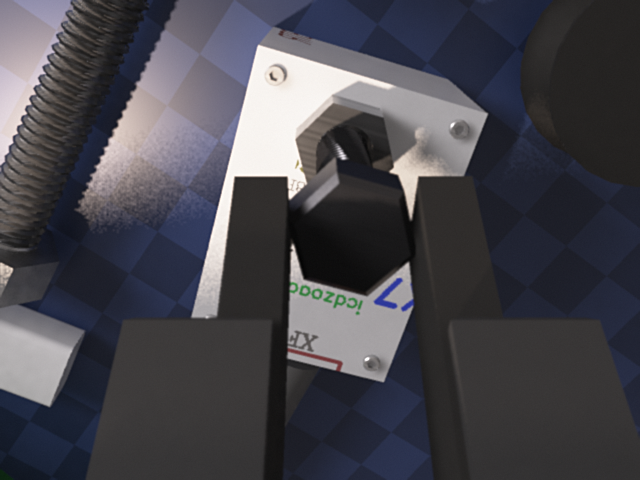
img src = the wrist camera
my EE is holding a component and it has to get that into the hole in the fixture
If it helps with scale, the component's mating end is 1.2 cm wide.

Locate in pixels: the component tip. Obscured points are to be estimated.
[342, 150]
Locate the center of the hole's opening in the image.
[344, 153]
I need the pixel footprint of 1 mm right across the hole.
4.3
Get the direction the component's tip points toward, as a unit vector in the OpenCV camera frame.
[0.00, -0.38, 0.92]
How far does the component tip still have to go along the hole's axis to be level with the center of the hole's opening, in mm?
Hard to tell when looking along the axis: roughly 0 to 10 mm. A look from the side would settle it.
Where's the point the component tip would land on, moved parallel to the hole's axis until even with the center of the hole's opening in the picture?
[342, 150]
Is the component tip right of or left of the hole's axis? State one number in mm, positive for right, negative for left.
-0.7
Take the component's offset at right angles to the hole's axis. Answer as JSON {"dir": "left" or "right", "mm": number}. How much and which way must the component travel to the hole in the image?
{"dir": "right", "mm": 0.7}
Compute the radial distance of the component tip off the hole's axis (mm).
1.0 mm
